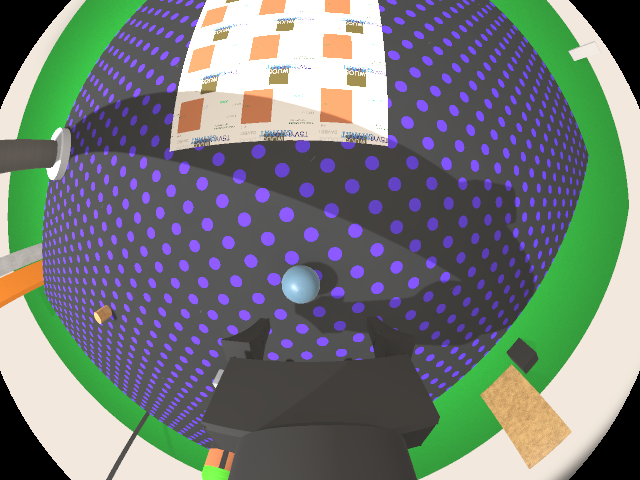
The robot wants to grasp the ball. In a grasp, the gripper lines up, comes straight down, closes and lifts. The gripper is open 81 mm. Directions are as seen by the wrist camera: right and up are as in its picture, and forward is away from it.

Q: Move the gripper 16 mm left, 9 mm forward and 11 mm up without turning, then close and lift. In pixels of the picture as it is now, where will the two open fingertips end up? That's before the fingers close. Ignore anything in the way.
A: (254, 306) and (347, 306)

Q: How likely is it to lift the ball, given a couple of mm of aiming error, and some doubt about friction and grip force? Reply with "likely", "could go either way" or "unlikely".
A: unlikely

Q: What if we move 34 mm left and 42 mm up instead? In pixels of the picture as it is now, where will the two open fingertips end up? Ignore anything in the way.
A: (229, 272) and (326, 272)

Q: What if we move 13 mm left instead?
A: (255, 322) and (351, 322)
